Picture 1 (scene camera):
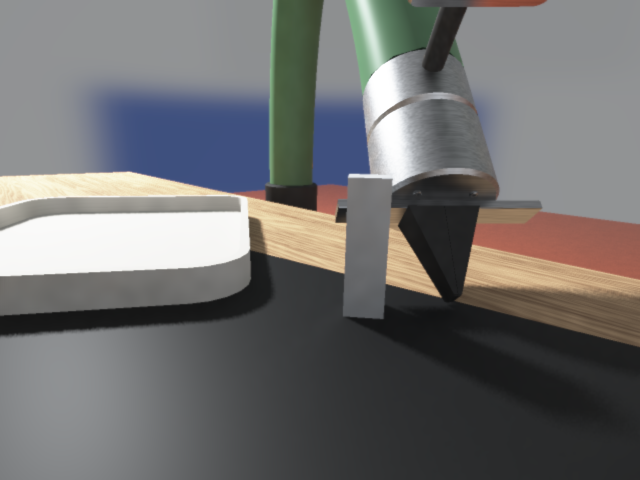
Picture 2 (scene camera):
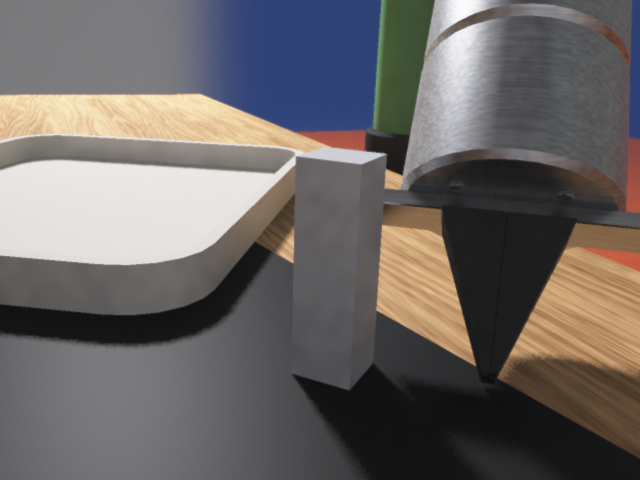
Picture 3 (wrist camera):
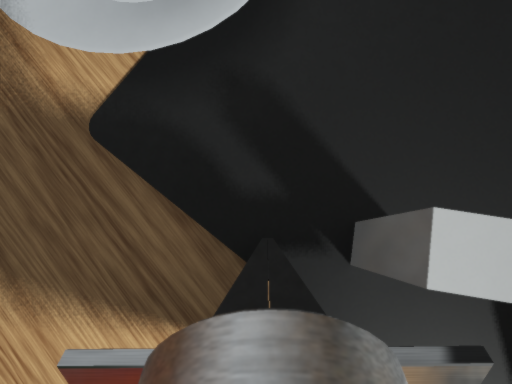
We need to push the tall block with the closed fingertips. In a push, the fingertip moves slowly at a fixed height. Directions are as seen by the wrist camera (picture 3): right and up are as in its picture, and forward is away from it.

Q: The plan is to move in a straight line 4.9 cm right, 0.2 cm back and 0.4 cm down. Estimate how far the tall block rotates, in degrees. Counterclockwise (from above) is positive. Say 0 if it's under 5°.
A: 51
